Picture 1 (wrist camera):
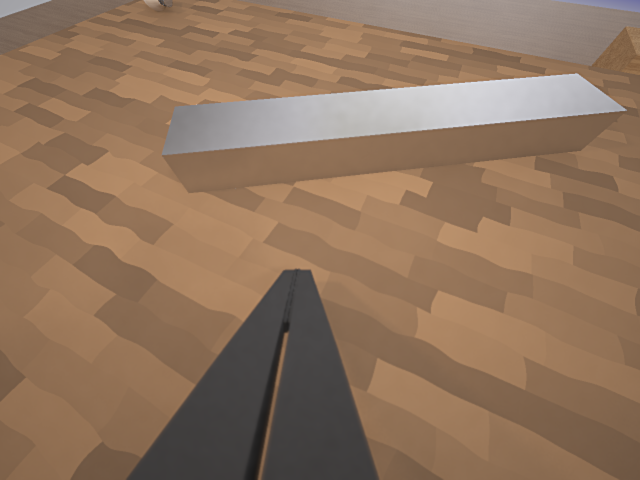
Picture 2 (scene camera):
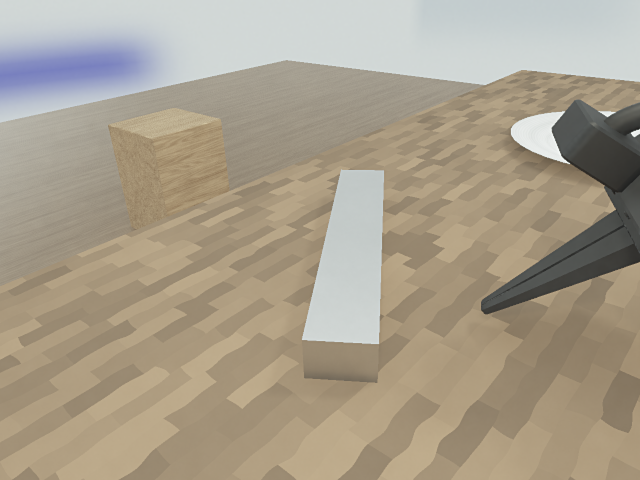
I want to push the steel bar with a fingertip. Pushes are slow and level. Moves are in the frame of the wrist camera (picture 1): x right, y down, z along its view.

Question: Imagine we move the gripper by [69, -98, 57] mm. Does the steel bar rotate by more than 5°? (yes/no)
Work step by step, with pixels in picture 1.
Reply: The push goes from [297, 272] to [404, 121].
In picture 1, it goes mostly up.
The center of mass is at [393, 130].
The push's line passes through the center of mass.
Pushing up, through the center of mass, slides it with almost no turn.
Answer: no
